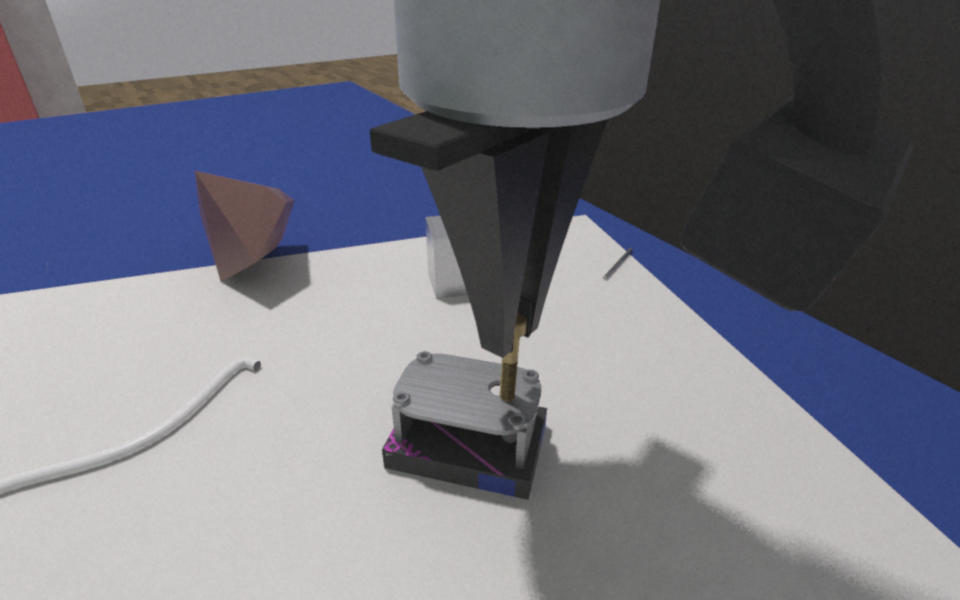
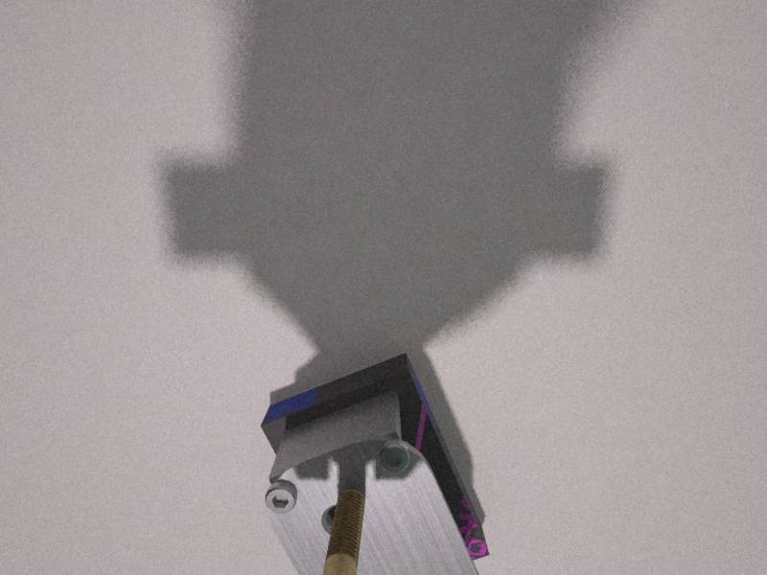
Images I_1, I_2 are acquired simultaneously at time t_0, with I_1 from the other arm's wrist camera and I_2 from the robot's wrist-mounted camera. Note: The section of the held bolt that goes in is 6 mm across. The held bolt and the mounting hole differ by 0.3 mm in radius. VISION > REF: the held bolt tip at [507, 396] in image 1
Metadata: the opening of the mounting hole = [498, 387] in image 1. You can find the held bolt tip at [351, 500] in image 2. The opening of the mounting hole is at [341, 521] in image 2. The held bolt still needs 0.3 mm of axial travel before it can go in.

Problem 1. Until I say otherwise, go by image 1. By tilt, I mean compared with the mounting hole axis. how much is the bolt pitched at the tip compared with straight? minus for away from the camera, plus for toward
+2°

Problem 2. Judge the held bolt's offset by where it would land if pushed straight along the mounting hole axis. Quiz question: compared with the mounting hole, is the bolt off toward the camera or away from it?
Toward it

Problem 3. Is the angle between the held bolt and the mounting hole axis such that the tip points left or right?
Left

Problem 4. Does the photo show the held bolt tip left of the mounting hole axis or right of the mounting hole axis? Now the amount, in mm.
3.2 mm right

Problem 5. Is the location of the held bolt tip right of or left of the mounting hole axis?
Right
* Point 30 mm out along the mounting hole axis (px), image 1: [501, 324]
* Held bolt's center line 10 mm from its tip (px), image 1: [508, 375]
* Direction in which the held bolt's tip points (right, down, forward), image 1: [-0.04, 0.86, 0.51]
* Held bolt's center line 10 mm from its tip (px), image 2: [345, 535]
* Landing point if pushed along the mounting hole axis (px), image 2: [351, 499]
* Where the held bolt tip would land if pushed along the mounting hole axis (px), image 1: [507, 396]

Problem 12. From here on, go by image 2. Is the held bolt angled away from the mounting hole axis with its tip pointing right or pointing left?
Right

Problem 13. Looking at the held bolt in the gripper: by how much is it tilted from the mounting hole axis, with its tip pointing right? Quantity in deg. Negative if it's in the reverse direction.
+3
